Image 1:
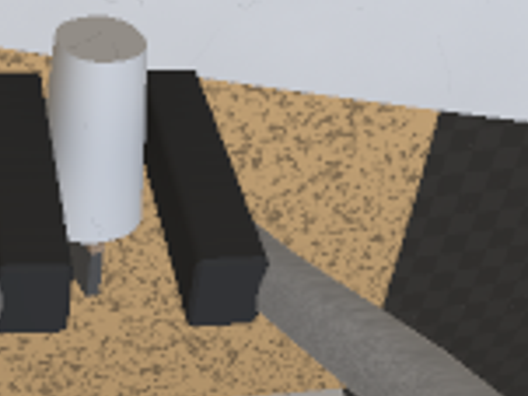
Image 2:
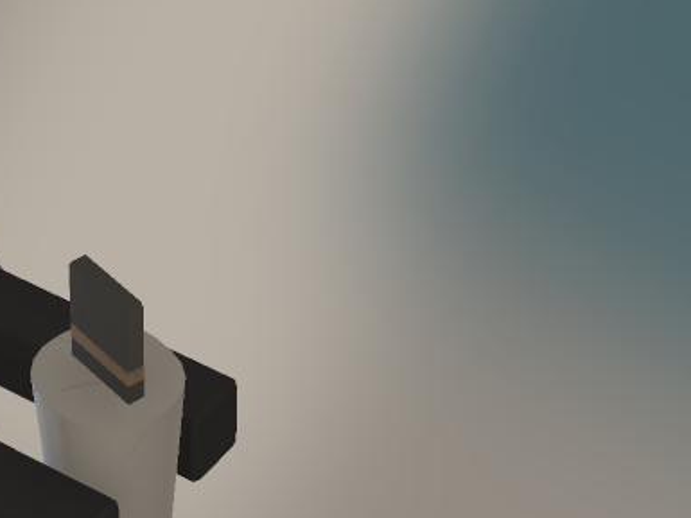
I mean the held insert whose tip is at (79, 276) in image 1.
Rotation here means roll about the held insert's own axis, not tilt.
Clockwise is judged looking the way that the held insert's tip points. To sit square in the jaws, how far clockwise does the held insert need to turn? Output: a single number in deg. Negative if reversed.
16.8
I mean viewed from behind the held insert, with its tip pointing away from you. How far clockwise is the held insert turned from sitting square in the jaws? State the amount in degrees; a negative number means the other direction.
-16.8
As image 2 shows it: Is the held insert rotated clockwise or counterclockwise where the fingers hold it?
Clockwise
